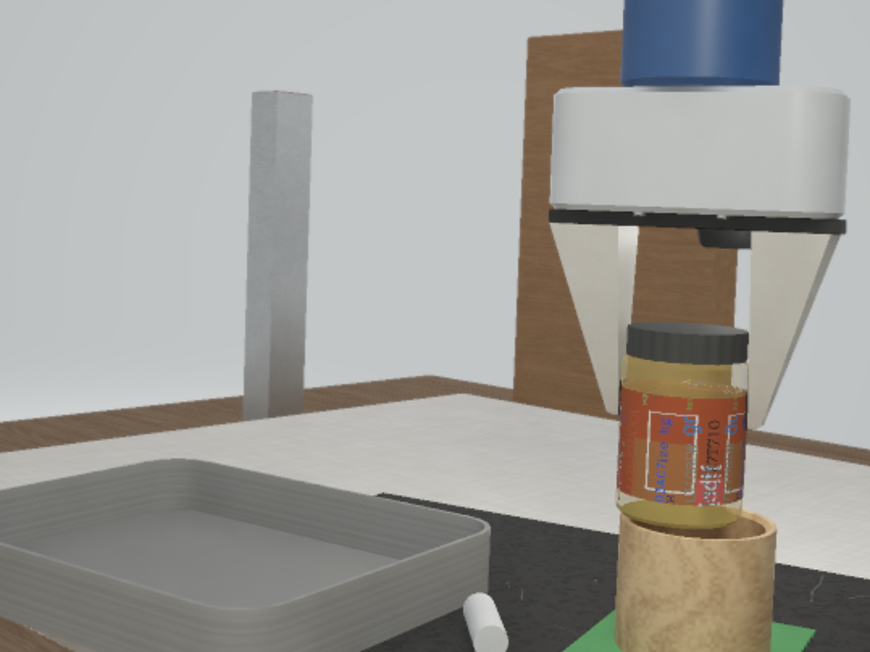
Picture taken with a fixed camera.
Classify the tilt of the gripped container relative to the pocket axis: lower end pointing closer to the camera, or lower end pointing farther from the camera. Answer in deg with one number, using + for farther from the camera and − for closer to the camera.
0
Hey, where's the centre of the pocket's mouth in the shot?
(697, 519)
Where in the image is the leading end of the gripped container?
(678, 513)
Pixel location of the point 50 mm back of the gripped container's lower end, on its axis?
(684, 395)
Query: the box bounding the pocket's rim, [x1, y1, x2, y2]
[630, 503, 765, 538]
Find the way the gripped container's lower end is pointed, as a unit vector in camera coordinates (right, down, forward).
[-0.04, 1.00, 0.06]
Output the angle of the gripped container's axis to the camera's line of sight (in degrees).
76°
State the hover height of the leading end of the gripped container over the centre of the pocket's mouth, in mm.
2.5 mm
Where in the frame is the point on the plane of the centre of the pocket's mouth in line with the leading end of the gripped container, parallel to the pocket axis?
(677, 519)
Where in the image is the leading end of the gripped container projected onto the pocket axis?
(697, 514)
